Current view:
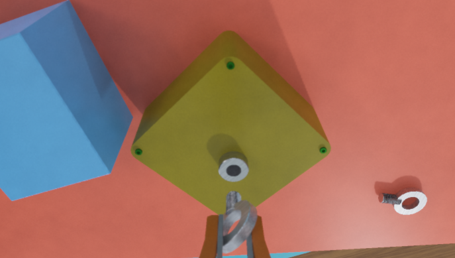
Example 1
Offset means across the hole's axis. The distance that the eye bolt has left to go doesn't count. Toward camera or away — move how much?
1.4 mm away from the camera.
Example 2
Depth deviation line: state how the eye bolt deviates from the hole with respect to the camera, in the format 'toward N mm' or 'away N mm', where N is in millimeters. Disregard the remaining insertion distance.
toward 1.4 mm
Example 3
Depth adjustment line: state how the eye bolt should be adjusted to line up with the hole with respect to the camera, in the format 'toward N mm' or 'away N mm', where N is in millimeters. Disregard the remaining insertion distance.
away 1.4 mm
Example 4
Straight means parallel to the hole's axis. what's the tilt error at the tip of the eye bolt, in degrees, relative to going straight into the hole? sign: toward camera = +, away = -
-12°
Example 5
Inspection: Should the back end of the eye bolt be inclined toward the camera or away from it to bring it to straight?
The back end should be inclined 12° away from the camera.
